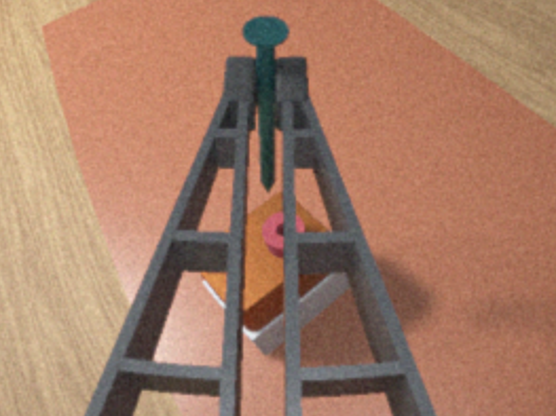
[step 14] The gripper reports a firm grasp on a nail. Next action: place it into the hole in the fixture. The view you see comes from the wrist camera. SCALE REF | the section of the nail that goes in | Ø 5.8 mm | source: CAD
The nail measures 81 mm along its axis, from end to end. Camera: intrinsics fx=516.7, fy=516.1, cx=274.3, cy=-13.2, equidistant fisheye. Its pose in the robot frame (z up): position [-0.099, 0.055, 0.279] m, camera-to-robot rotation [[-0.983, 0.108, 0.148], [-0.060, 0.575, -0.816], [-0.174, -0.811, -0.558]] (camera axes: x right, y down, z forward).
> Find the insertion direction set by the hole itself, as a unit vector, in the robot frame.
[0.00, 0.00, -1.00]
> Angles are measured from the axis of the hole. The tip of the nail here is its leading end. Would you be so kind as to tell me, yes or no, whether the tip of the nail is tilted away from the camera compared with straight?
Yes
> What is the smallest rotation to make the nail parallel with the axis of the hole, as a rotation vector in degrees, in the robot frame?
[0, 10, 0]
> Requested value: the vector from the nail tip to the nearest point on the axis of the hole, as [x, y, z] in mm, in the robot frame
[-0.6, 0.0, 0.0]
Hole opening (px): (282, 229)
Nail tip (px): (268, 192)
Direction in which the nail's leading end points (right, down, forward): [0.00, 0.82, 0.57]
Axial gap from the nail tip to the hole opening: 31.1 mm
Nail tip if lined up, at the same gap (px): (269, 192)
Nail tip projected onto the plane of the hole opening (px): (281, 229)
